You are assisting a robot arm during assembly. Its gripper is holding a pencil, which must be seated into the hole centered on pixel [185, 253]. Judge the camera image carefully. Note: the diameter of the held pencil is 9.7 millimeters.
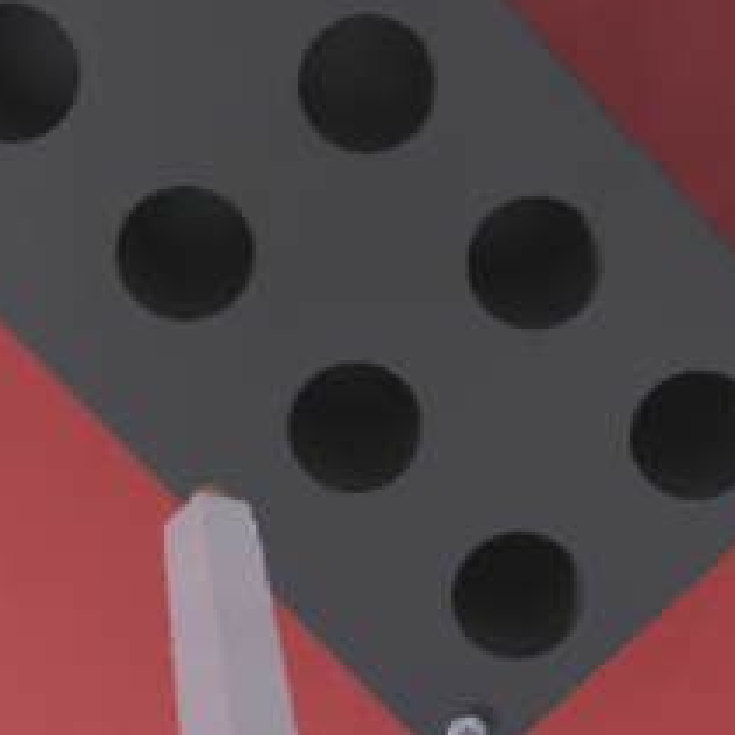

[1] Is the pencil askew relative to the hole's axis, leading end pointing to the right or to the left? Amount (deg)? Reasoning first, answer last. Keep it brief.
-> Leading end at [205, 485]
30 mm back along its center line: [223, 614]
If it were straight, that would be at [191, 587]
The difference has a component of 31.5 px to the right
At about 11.37 px/mm, that's 31.5 / 11.37 = 2.8 mm
Its rear end leans asin(2.8 / 30) = 5° that way, so its leading end points to the left
Answer: 5° left
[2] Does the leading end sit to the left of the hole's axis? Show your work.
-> Leading end at [205, 485], hole at [185, 253]
Gap along the axis ≈ 34.4 mm
Pushed straight in, it lands at [217, 398]
Its miss has a component of 29.4 px to the right
Scale that way ≈ 8.43 px/mm
Offset = 29.4 / 8.43 = 3.5 mm
Answer: No
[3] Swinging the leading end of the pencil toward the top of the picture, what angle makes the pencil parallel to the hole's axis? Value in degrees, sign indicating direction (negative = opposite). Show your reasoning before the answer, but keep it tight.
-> Leading end at [205, 485]
30 mm back along its center line: [223, 614]
If it were straight, that would be at [191, 587]
The difference has a component of 28.5 px toward the bottom of the picture
At about 10.81 px/mm, that's 28.5 / 10.81 = 2.6 mm
Its rear end leans asin(2.6 / 30) = 5° that way, so its leading end points toward the top of the picture
Answer: -5
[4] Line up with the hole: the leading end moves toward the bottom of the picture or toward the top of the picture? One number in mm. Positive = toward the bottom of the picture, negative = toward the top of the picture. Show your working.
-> Leading end at [205, 485], hole at [185, 253]
Gap along the axis ≈ 34.4 mm
Pushed straight in, it lands at [217, 398]
Its miss has a component of 145.3 px toward the bottom of the picture
Scale that way ≈ 8.21 px/mm
Offset = 145.3 / 8.21 = 17.7 mm
Answer: -17.7
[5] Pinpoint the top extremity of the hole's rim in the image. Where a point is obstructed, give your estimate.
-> [184, 185]
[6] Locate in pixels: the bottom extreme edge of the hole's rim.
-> [186, 321]
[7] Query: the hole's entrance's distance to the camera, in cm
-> 23.7 cm
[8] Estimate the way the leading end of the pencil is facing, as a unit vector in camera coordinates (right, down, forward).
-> [-0.14, -0.25, 0.96]
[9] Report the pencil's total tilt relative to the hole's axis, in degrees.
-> 7
